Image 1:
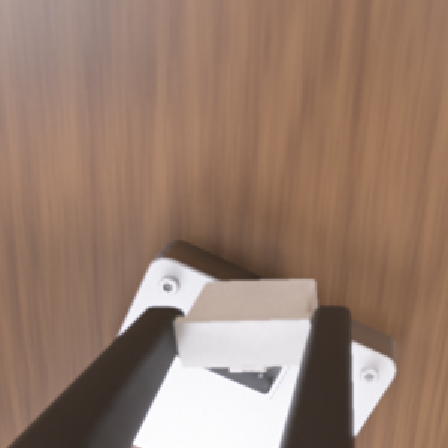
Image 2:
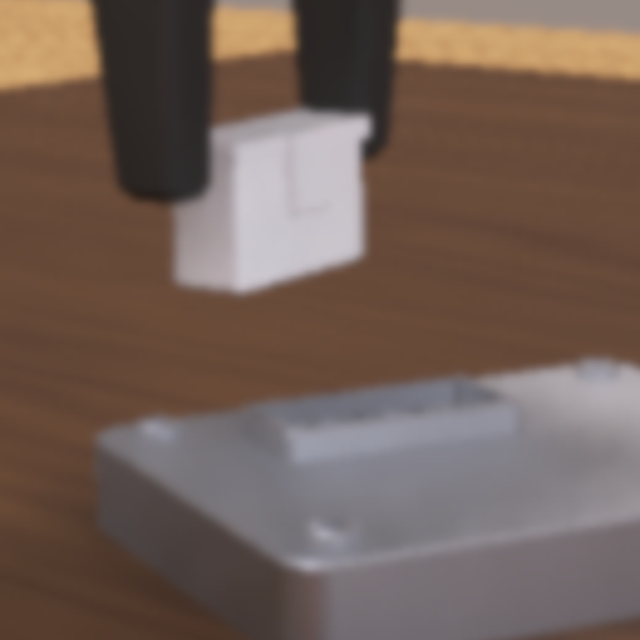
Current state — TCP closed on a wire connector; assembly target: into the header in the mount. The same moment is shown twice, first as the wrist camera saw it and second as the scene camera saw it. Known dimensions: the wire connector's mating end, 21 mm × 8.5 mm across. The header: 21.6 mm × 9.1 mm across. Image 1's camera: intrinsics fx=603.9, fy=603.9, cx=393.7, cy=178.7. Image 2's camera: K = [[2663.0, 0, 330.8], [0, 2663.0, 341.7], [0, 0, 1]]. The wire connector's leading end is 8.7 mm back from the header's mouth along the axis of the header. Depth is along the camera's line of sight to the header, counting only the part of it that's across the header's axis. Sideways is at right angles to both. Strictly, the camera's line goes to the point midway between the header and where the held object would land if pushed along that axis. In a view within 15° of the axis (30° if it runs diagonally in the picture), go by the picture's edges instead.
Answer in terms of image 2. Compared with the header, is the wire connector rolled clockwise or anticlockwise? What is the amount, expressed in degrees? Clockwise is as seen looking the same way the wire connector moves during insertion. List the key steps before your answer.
Across its leading end, its midline runs from (237, 267) to (305, 274)
Matched to the header, that would run from (254, 263) to (288, 278)
So it's rolled about 30° anticlockwise
So: 30 deg anticlockwise

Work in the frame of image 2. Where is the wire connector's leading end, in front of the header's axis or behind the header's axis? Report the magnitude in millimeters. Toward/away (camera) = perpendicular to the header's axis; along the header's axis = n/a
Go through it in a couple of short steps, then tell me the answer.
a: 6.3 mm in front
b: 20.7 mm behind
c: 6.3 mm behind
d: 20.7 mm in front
Image 2: leading end at (271, 270), header at (380, 402)
Image 1: leading end at (262, 299), header at (230, 361)
Let g be the gap along the axis, d the offset away from image 2's camera, and s the offset to the right in image 2
s ≈ -10.2 mm
In image 2 it looks 13.4 mm out along the axis: 0.97 g + 0.24 d + 0.01 s = 13.4
In image 1 it looks -12.4 mm out along the axis: 0.63 g - 0.68 d + 0.38 s = -12.4
Solving: g = 8.8 mm, d = 20.7 mm
So: b

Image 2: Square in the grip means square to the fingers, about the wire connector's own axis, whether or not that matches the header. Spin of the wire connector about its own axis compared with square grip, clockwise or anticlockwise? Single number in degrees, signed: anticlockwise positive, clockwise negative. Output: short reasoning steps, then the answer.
Across its leading end, its midline runs from (237, 267) to (305, 274)
Square in the fingers, that would run from (238, 266) to (304, 275)
So it's rolled about 2° anticlockwise
So: 2

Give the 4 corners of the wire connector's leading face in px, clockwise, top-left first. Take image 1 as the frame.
(204, 281), (315, 278), (318, 317), (210, 319)

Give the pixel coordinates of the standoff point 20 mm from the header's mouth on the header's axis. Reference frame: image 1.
(202, 429)

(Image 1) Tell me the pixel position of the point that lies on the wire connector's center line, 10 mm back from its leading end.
(250, 329)

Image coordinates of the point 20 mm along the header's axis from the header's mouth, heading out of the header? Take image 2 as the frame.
(376, 190)

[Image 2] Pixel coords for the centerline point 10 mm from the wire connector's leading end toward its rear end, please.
(268, 172)

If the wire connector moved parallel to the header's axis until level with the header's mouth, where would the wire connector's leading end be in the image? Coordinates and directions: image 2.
(273, 355)

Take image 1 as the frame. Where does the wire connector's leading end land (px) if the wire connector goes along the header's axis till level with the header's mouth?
(270, 276)
